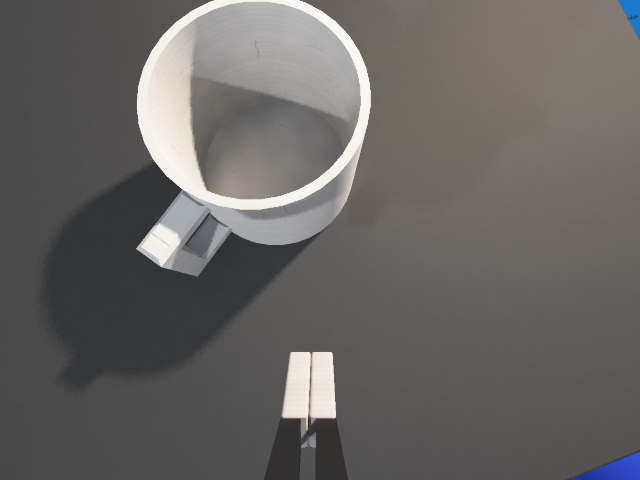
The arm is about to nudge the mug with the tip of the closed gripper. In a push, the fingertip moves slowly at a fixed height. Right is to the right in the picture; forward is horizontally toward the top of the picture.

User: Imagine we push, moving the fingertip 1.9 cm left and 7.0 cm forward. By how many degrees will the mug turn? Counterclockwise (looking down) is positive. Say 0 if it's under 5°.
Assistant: 0
